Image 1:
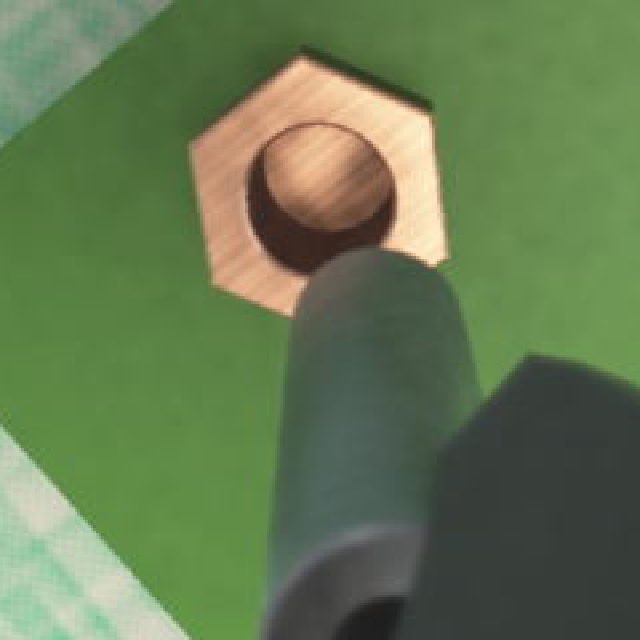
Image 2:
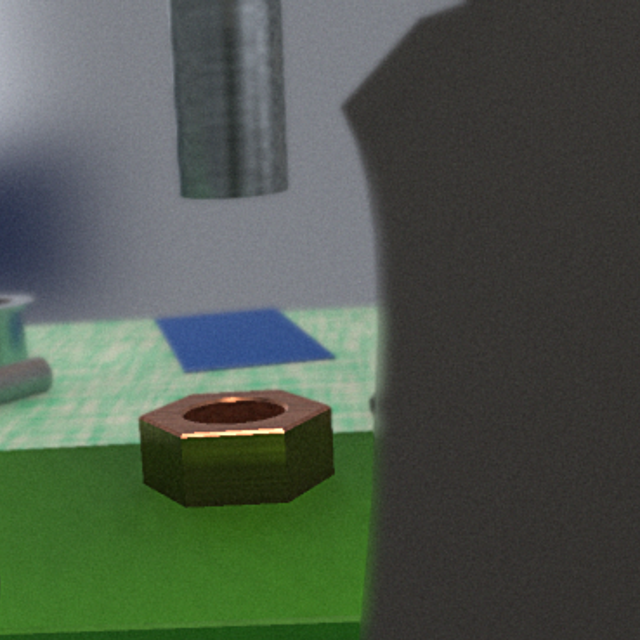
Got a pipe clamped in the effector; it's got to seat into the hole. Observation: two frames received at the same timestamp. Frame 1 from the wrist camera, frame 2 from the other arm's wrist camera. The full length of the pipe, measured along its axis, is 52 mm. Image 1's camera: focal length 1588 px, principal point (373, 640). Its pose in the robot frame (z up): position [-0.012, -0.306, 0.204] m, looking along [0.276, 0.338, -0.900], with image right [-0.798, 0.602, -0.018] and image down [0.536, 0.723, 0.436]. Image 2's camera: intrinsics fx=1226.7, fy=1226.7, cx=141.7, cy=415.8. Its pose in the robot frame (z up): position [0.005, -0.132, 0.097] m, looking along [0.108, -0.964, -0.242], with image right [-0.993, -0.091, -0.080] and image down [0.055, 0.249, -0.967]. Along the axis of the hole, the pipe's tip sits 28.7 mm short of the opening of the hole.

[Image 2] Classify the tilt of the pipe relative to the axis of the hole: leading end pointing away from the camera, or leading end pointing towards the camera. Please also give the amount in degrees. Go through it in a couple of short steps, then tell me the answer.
If it were straight, the pipe would be seen about 86° from end-on
It's seen about 83° from end-on
Its tail end leans 86 - 83 = 3° towards the camera, so its leading end points away from the camera
Answer: away, 3 degrees

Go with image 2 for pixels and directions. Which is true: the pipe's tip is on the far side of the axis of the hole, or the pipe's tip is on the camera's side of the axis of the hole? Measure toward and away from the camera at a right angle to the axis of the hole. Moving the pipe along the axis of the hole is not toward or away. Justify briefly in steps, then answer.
Leading end at (234, 192), hole at (233, 410)
Gap along the axis ≈ 28.7 mm
Pushed straight in, it lands at (248, 422)
Its miss has a component of 13.4 px towards the camera
Scale that way ≈ 1.93 px/mm
Offset = 13.4 / 1.93 = 6.9 mm
Answer: camera's side

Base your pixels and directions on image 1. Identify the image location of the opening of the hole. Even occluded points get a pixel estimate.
(319, 203)

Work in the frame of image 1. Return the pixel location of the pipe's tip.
(377, 334)

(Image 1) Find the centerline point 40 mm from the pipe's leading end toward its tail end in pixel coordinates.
(392, 554)

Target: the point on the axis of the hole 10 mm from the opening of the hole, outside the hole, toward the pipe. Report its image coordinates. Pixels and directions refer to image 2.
(229, 335)

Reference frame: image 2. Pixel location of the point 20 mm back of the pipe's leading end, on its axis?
(225, 17)

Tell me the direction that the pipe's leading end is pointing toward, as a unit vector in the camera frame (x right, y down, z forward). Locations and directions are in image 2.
[0.07, 0.96, 0.29]

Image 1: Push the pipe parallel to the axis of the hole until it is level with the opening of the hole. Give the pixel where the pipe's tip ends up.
(382, 252)
